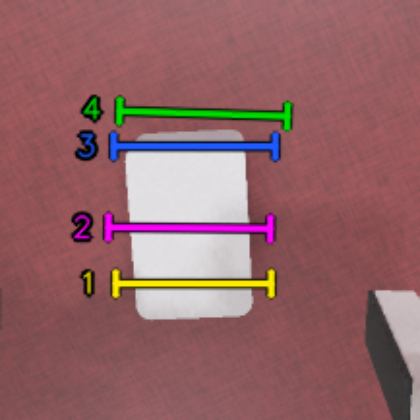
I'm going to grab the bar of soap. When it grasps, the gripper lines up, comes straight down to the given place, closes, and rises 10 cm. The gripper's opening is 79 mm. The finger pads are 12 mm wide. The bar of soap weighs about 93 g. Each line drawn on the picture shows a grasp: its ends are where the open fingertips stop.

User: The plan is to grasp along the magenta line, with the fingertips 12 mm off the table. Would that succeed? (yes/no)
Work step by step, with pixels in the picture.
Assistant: Open fingertips: [108, 227] and [270, 228]
Way in: clear.
The fingers overlap it by 13 mm from their tips.
Width at the pads: 55 mm
Once gripped, the pads press on it head-on.
Weight: about 93 g
Center of mass: [191, 222], 3 mm horizontally from the middle of where it's gripped
The pads can hold that.
Answer: yes
